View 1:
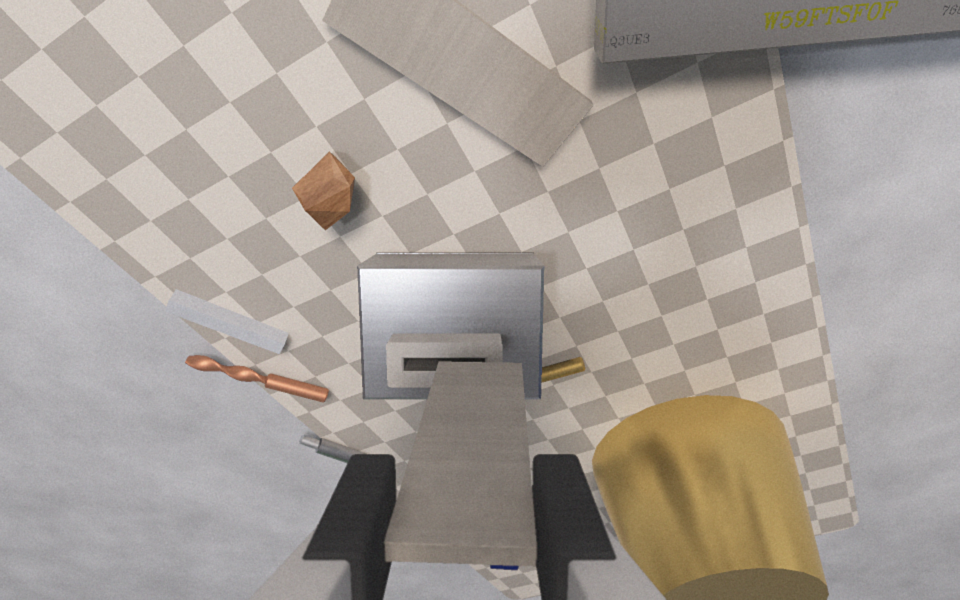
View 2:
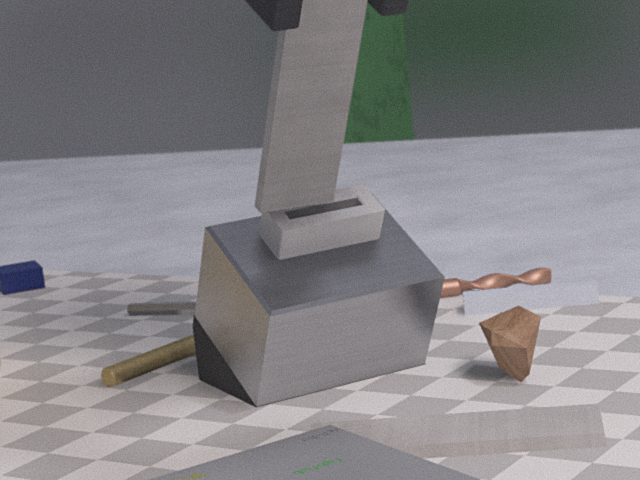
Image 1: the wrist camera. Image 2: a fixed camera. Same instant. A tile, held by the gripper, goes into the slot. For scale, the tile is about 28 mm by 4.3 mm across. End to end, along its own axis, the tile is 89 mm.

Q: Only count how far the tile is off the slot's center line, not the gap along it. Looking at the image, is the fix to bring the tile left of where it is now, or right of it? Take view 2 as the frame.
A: The fix is to bring it right.
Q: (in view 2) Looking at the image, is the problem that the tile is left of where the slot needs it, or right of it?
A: It's left of it.
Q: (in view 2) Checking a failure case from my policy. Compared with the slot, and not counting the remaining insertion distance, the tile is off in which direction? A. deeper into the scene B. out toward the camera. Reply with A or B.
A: B
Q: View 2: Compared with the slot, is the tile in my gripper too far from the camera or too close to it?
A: It's too close to the camera.
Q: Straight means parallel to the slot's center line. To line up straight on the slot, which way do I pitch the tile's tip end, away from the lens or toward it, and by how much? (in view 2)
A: Away from the lens, 5.1°
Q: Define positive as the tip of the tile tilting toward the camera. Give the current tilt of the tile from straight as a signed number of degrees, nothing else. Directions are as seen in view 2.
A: 5.1
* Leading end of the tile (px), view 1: (480, 367)
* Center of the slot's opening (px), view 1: (444, 365)
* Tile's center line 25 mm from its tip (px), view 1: (476, 400)
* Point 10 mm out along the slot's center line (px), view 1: (442, 374)
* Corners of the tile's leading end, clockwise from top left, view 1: (438, 361), (521, 362), (521, 374), (439, 373)
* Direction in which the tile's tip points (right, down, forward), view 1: [0.05, -0.27, 0.96]
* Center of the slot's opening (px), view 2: (324, 207)
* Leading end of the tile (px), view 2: (294, 204)
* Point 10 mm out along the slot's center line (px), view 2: (328, 183)
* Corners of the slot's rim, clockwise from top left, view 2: (284, 210), (357, 196), (363, 203), (290, 218)
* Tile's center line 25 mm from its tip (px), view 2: (304, 138)
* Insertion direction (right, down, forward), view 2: [-0.13, 0.80, 0.59]
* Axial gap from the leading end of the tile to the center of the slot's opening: 4 mm
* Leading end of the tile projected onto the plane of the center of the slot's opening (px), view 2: (292, 213)
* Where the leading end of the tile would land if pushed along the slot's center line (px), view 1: (480, 364)
